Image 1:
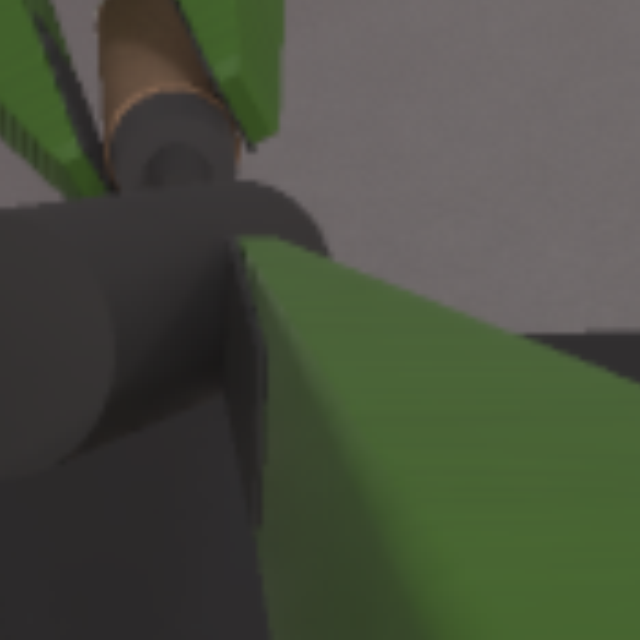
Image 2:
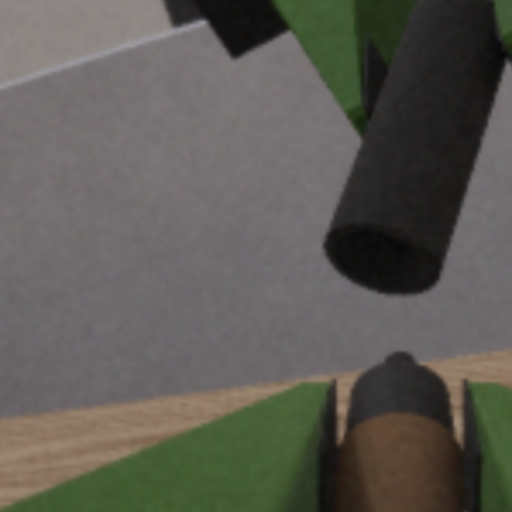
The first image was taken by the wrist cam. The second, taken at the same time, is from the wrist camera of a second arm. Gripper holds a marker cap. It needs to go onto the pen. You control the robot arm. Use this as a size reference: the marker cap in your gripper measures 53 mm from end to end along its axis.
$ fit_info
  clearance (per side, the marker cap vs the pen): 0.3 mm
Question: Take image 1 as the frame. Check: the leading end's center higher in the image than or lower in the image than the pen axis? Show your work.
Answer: Leading end at (238, 279), pen at (180, 191)
Gap along the axis ≈ 28.5 mm
Pushed straight on, it lands at (217, 202)
Its miss has a component of 10.7 px down in the image
Scale that way ≈ 9.26 px/mm
Offset = 10.7 / 9.26 = 1.2 mm
So: lower
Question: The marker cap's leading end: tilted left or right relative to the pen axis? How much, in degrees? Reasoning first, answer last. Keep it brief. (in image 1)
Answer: Leading end at (238, 279)
50 mm back along its center line: (6, 341)
If it were straight, that would be at (292, 486)
The difference has a component of 285.8 px left
At about 14.48 px/mm, that's 285.8 / 14.48 = 19.7 mm
Its tail end leans asin(19.7 / 50) = 23° that way, so its leading end points right
So: 23° right
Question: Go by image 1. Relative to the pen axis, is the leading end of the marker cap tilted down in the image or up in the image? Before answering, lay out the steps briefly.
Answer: Leading end at (238, 279)
50 mm back along its center line: (6, 341)
If it were straight, that would be at (292, 486)
The difference has a component of 121.5 px up in the image
At about 13.57 px/mm, that's 121.5 / 13.57 = 9.0 mm
Its tail end leans asin(9.0 / 50) = 10° that way, so its leading end points down in the image
So: down
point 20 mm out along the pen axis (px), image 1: (191, 242)
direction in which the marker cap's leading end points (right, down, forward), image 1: [0.39, -0.05, 0.92]
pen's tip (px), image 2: (399, 363)
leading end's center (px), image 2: (381, 261)
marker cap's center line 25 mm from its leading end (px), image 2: (422, 140)
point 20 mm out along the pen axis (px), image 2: (399, 278)
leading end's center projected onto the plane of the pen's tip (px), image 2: (378, 380)
